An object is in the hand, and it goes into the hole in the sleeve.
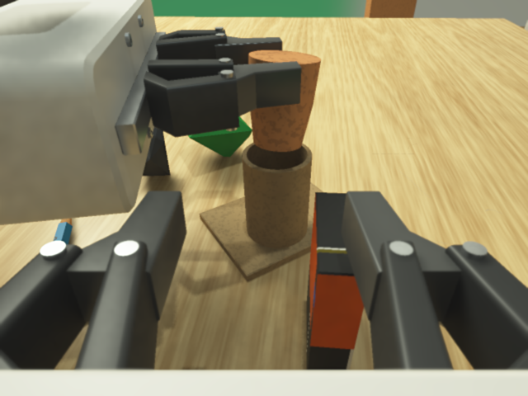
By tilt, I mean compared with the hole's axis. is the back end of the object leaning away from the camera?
yes
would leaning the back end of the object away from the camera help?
no
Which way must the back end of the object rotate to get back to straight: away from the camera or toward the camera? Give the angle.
Toward the camera, 6°
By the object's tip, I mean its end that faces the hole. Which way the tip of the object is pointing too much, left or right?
It points too much to the left.
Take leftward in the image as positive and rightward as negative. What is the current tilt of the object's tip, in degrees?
5°
